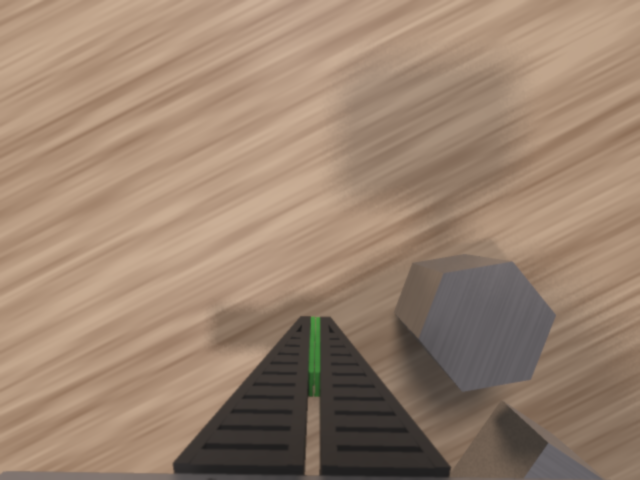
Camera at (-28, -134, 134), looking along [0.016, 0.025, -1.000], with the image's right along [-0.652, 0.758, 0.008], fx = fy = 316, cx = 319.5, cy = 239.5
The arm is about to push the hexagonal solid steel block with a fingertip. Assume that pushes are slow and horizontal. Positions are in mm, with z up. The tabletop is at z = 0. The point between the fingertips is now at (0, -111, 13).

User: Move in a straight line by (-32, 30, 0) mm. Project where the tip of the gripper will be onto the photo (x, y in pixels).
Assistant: (429, 314)

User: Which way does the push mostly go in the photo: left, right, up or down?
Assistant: right

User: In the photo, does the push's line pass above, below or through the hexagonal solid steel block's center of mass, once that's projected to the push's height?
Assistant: Through it

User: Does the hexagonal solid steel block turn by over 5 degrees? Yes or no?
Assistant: No
